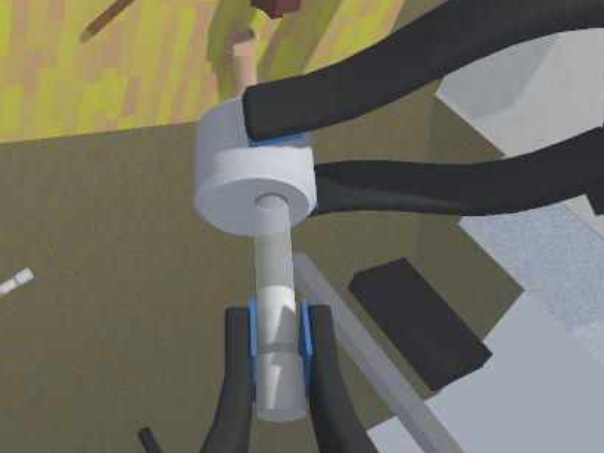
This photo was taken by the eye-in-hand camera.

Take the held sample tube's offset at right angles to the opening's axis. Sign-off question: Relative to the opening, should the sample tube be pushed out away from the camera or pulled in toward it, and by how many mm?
Out away from the camera, 15.5 mm
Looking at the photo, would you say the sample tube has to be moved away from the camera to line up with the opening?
Yes
